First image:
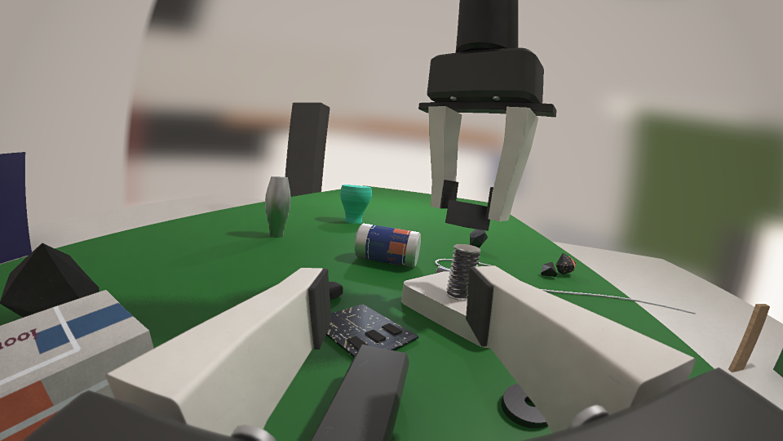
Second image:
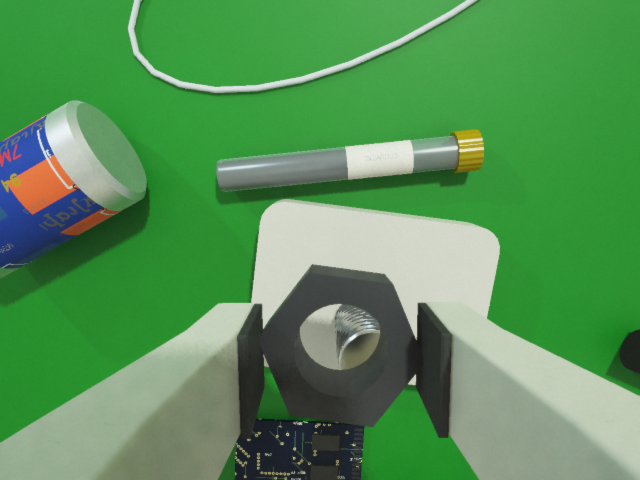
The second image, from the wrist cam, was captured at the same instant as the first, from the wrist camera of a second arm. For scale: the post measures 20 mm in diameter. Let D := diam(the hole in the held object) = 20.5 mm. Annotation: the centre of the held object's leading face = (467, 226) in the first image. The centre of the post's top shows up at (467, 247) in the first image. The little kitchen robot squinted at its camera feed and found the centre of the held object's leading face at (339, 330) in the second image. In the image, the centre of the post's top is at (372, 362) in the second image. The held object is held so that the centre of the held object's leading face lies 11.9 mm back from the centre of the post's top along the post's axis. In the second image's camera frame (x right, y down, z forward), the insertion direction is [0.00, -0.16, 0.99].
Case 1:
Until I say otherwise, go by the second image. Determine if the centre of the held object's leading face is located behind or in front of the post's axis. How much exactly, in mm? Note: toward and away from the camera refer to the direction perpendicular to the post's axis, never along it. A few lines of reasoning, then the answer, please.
The second image: leading end at (339, 330), post at (372, 362)
The first image: leading end at (467, 226), post at (467, 247)
Let g be the gap along the axis, d the offset away from the second image's camera, and s the offset to the right in the second image
s ≈ -6.9 mm
In the second image it looks -9.6 mm out along the axis: 0.43 g + 0.9 d + 0.05 s = -9.6
In the first image it looks 15.5 mm out along the axis: 0.97 g - 0.22 d - 0.05 s = 15.5
Solving: g = 12.0 mm, d = -16.0 mm
Answer: 16.0 mm in front

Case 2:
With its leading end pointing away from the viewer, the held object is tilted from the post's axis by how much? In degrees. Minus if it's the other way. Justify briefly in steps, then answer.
If it were straight, the held object would be seen about 21° from end-on
It's seen about 15° from end-on
Its back end leans 21 - 15 = 6° toward the viewer, so its leading end points away from the viewer
Answer: +6
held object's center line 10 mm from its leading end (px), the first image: (469, 213)
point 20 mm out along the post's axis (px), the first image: (472, 219)
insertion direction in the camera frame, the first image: [-0.11, 0.97, 0.20]
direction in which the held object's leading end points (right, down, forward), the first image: [-0.16, 0.98, 0.10]
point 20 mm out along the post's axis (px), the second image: (381, 398)
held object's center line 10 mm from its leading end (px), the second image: (340, 341)
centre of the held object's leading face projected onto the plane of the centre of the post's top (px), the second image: (338, 315)
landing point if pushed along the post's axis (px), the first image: (464, 241)

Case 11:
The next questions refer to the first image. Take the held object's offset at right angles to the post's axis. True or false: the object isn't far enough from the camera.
False

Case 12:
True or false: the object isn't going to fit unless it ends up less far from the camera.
True
